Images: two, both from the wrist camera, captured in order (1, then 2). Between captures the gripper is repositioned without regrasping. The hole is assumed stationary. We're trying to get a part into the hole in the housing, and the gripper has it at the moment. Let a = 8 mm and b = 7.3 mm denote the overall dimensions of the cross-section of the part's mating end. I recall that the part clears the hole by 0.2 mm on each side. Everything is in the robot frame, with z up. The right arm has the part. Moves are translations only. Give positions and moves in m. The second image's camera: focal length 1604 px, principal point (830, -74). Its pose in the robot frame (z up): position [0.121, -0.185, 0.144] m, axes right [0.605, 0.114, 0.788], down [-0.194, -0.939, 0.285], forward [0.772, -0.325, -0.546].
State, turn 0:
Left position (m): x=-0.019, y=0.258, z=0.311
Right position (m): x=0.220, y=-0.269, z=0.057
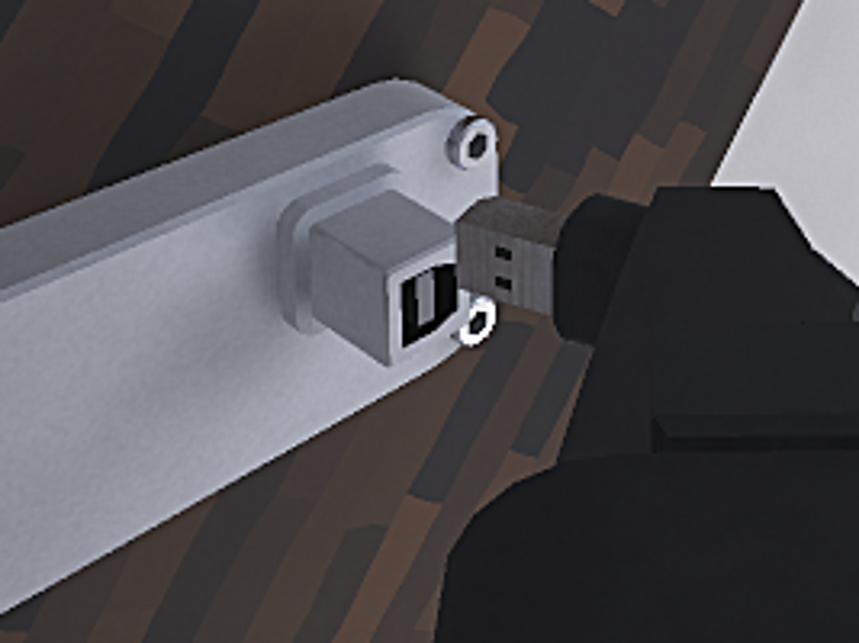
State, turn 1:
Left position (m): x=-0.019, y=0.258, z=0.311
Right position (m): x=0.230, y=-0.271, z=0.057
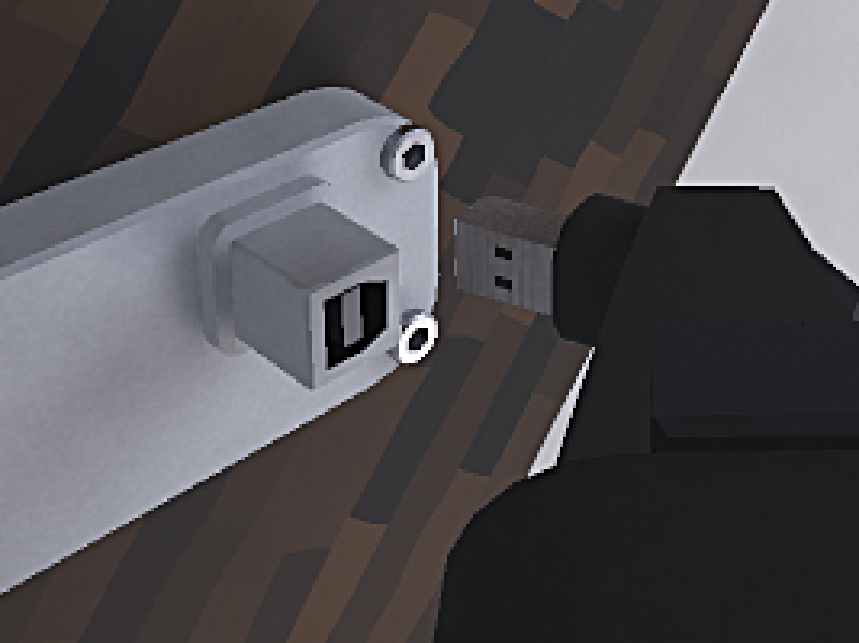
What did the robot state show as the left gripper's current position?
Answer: x=-0.019, y=0.258, z=0.311
